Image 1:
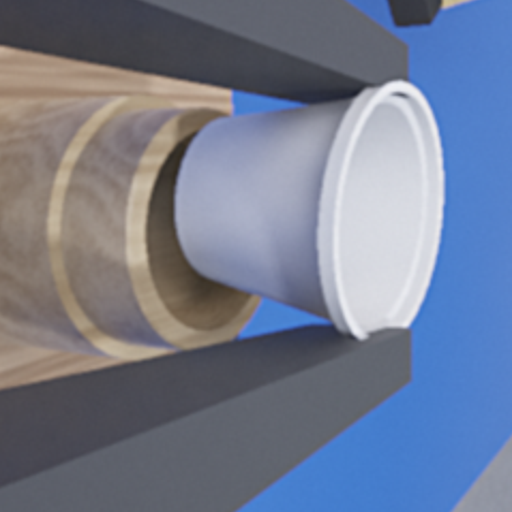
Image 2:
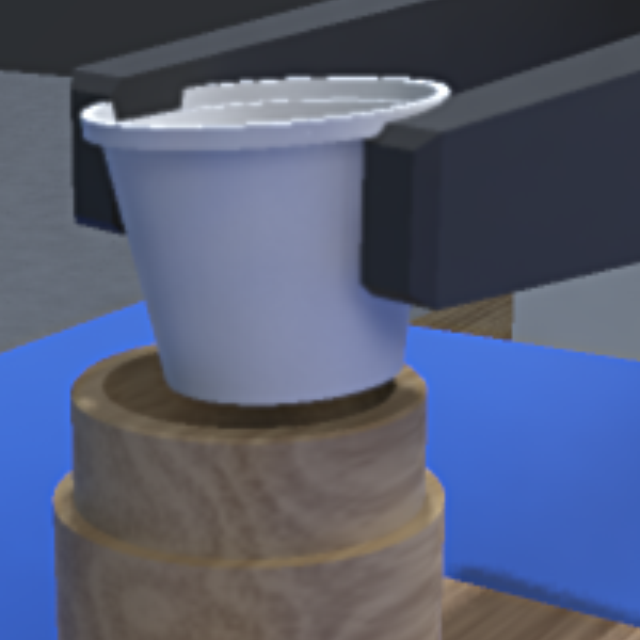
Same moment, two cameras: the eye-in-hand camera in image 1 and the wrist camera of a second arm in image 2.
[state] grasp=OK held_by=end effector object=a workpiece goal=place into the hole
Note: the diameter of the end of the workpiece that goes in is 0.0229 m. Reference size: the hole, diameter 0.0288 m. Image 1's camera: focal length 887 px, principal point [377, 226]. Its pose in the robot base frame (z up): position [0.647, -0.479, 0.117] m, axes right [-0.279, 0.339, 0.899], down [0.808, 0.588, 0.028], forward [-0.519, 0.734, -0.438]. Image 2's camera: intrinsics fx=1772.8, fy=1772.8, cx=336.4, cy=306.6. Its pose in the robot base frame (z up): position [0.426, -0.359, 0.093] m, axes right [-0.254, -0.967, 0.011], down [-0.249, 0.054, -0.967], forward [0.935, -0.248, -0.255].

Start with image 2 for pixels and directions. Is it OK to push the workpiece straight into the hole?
No. Swing the workpiece's rear end 4.1° right, pivoting on its leading end. Move the workpiece 3 mm left and 3 mm away from the camera. Then guide it straight in.
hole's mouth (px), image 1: [213, 229]
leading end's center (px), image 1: [226, 198]
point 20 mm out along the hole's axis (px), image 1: [336, 234]
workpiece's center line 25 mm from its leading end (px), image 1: [387, 214]
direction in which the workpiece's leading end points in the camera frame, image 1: [-0.91, -0.10, 0.41]
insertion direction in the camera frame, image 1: [-0.90, -0.03, 0.44]
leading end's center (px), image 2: [284, 369]
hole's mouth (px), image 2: [249, 381]
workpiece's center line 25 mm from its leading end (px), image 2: [266, 111]
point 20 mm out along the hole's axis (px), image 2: [249, 181]
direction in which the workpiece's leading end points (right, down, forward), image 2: [0.06, 0.97, 0.23]
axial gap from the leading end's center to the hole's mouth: 2 mm
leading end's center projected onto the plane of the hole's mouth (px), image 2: [284, 390]
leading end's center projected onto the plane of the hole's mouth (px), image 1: [213, 198]
